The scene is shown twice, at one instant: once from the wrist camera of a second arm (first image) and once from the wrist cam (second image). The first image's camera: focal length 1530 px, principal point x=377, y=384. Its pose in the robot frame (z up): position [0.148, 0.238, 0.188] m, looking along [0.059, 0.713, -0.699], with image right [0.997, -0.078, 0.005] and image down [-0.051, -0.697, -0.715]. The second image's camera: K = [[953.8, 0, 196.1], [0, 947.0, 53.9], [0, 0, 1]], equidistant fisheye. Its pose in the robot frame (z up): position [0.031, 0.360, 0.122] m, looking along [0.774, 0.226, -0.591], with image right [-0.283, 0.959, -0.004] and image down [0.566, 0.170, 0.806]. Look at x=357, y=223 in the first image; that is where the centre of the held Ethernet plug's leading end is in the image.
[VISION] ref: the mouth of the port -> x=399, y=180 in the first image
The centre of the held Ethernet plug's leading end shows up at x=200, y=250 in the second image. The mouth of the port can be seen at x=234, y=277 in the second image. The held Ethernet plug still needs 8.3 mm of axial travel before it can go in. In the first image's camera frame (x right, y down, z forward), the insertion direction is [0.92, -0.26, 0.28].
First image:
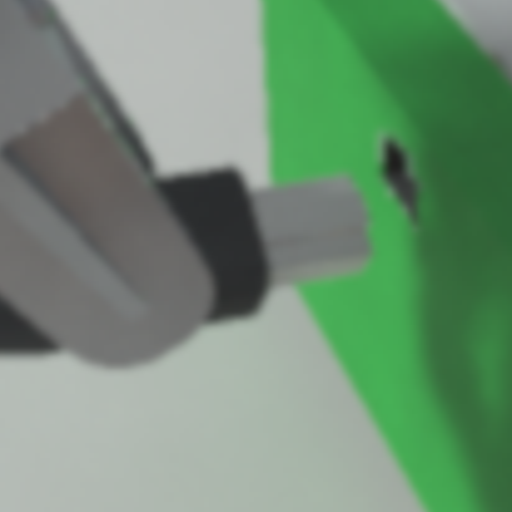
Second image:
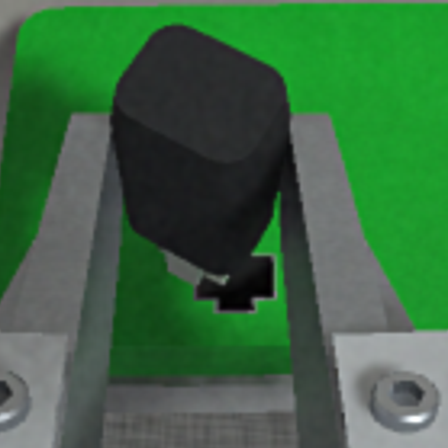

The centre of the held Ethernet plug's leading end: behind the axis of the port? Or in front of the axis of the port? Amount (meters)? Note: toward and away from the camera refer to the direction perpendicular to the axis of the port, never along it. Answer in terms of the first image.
in front, 0.0034 m
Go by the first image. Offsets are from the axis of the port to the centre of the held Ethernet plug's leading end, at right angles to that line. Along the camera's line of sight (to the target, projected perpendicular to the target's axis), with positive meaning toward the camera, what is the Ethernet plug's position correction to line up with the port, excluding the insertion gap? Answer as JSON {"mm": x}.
{"mm": -3.4}
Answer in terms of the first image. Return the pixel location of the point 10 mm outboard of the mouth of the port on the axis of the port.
x=330, y=196
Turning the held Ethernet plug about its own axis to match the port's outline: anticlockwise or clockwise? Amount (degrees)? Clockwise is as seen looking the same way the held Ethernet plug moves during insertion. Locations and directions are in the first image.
anticlockwise, 30.2 deg
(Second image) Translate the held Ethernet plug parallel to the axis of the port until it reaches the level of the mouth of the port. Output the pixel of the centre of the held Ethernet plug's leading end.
x=201, y=271
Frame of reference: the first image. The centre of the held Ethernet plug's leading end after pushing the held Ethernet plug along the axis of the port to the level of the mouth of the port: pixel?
x=414, y=208
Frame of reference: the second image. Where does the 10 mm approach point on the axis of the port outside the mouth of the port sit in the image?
x=235, y=252
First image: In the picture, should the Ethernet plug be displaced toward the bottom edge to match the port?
No
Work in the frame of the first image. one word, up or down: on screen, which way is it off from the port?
down
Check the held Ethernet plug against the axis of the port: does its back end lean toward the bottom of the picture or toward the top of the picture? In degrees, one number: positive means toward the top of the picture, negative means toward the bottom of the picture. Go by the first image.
+4.4
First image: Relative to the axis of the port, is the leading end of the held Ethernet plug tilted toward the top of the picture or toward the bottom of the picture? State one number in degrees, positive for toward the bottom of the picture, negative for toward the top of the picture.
+4.4
